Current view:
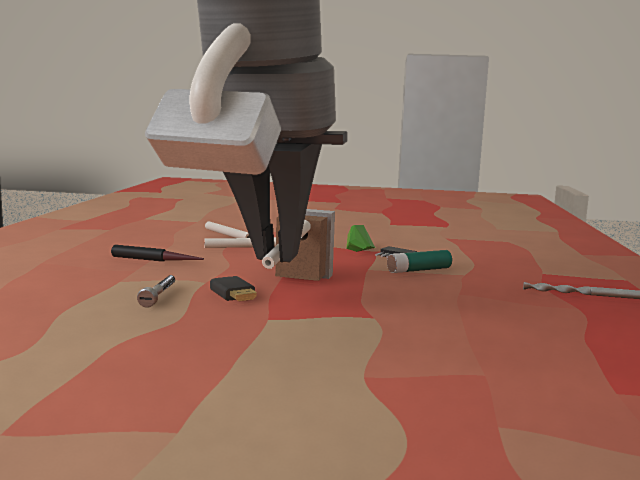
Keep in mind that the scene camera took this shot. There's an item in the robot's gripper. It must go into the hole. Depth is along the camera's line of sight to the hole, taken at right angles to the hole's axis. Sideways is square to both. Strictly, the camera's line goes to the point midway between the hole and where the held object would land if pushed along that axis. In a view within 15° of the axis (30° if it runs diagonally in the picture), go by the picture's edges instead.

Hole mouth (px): (302, 234)
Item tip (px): (305, 225)
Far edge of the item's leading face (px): (300, 228)
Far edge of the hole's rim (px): (297, 237)
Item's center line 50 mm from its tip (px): (277, 253)
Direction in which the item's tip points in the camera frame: [0.31, -0.35, 0.88]
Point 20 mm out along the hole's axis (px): (293, 240)
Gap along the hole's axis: 3.7 mm
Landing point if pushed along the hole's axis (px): (306, 224)
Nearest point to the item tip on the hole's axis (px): (300, 235)
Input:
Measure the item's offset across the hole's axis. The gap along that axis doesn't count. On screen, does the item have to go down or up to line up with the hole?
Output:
Down
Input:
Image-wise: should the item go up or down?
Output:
Down
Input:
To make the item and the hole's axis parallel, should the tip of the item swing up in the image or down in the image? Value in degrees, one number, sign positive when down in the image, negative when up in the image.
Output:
7
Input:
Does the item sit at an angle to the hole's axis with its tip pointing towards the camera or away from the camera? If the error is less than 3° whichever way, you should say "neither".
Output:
Towards
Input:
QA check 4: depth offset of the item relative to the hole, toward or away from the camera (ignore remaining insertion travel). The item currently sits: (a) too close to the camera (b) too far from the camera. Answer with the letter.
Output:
a
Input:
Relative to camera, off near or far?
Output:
Near
